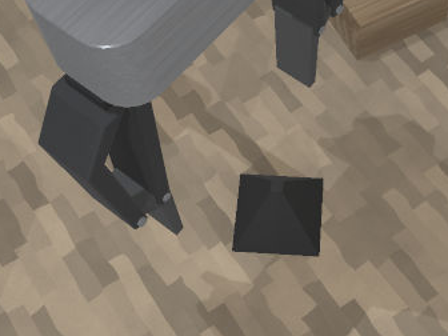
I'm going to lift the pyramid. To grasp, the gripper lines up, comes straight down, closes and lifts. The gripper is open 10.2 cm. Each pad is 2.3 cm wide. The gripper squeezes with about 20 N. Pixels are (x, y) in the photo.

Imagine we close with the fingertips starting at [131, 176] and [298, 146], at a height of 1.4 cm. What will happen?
The fingers miss it, and close on air.
